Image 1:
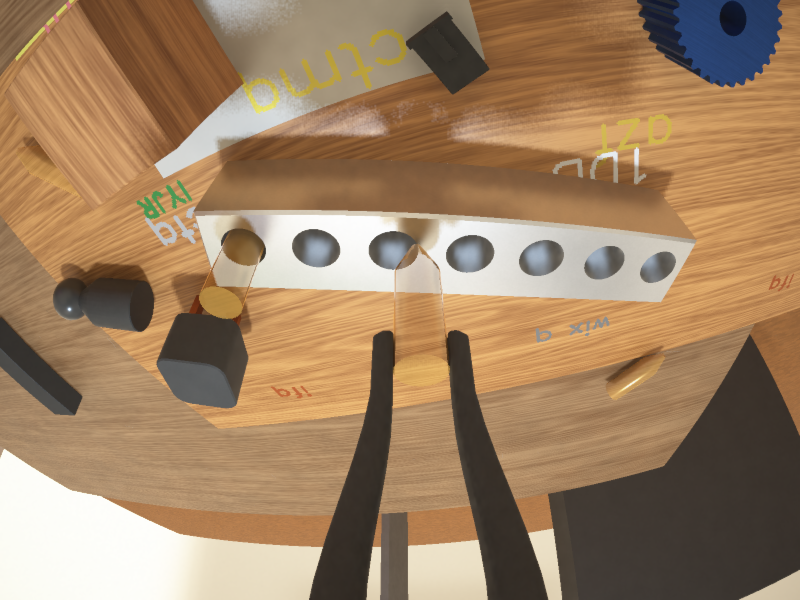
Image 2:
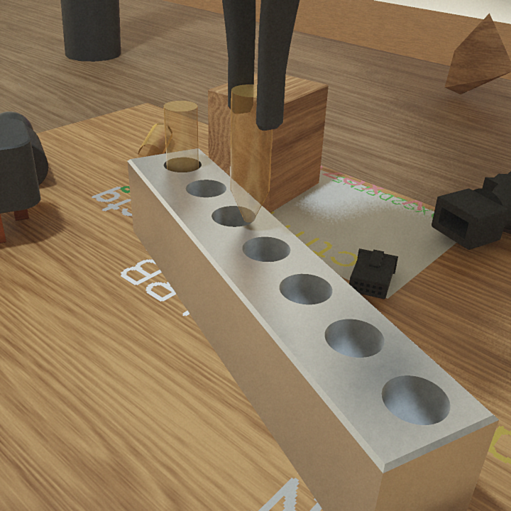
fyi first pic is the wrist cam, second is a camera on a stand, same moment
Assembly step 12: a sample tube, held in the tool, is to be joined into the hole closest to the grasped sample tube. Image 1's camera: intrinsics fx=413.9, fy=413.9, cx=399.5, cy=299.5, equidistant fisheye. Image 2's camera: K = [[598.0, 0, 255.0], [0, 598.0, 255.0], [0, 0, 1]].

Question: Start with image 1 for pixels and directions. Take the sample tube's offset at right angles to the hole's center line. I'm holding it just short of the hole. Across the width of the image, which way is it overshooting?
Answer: To the right.
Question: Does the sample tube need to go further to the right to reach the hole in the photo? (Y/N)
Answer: N
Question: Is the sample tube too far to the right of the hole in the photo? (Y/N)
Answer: Y
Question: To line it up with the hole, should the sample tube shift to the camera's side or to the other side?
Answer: the other side
